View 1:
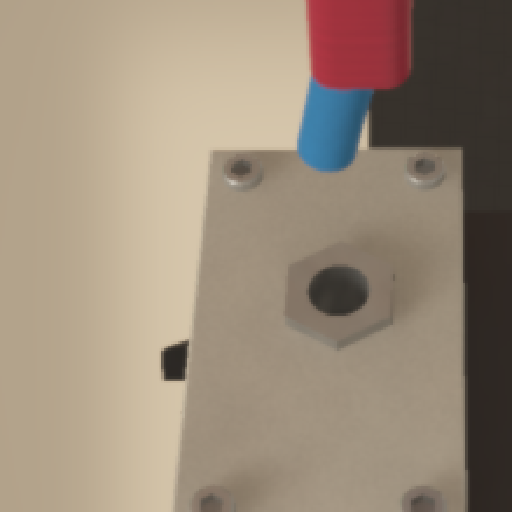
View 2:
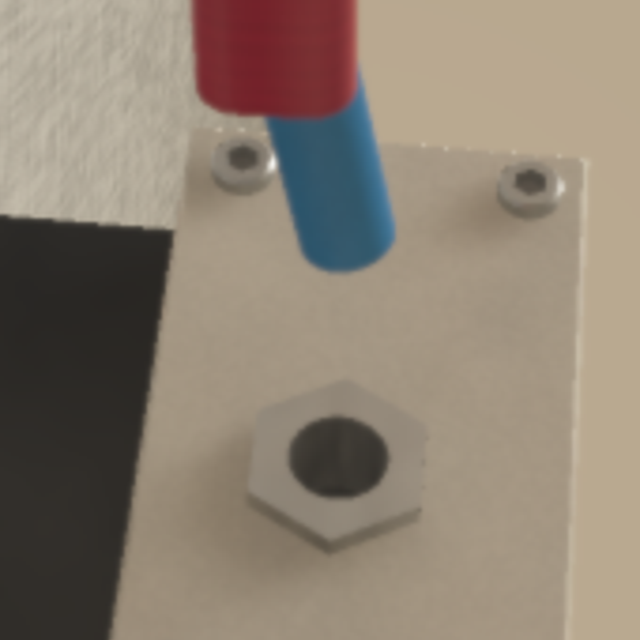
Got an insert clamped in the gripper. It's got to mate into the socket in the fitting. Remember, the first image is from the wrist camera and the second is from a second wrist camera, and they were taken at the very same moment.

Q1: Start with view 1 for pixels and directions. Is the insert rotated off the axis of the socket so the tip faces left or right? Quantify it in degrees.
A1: 12 degrees left

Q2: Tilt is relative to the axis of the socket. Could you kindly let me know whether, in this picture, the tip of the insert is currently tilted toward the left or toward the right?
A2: The tip is tilted toward the left.

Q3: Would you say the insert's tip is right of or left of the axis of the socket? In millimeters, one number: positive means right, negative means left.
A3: 0
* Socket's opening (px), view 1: (339, 290)
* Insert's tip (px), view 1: (326, 147)
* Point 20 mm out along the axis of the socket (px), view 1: (329, 199)
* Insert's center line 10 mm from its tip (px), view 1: (338, 96)
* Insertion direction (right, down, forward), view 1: [0.04, 0.56, 0.83]
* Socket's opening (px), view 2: (338, 457)
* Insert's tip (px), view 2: (347, 236)
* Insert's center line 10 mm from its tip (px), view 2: (324, 142)
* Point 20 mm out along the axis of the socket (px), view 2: (346, 313)
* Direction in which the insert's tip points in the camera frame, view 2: [0.18, 0.60, 0.78]
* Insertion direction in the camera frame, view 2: [-0.02, 0.56, 0.83]
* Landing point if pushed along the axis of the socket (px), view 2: (335, 460)
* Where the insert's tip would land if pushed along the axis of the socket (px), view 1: (340, 288)

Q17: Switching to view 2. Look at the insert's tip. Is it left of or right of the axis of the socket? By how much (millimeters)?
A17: 0 mm

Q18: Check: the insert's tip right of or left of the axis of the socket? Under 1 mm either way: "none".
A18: none
